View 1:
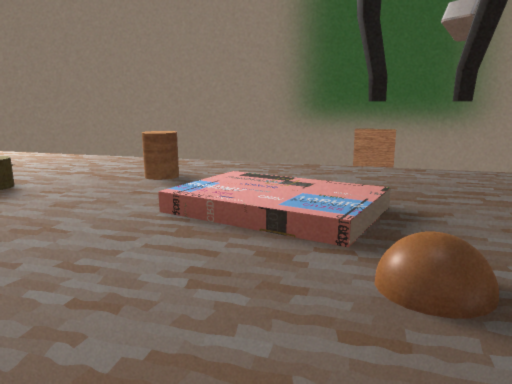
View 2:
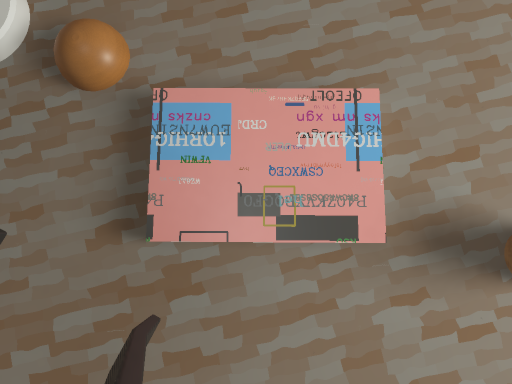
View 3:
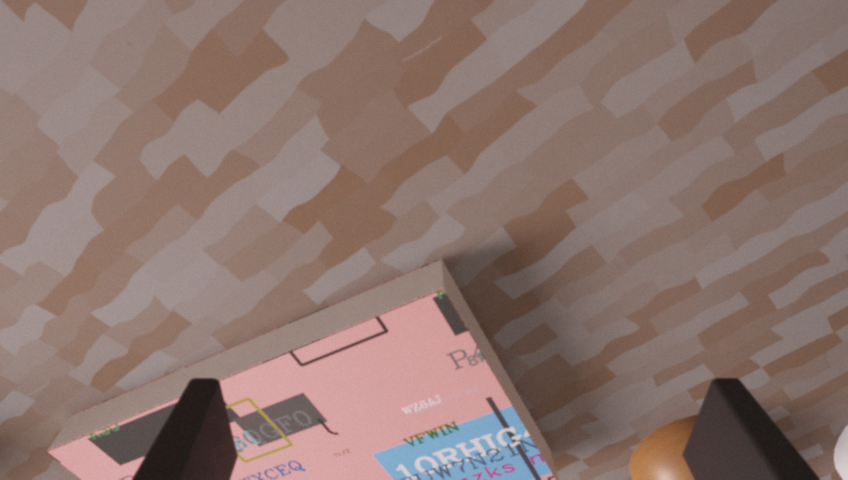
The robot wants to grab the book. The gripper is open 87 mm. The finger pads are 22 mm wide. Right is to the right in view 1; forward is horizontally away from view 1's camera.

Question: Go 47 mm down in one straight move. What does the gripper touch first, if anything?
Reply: Nothing
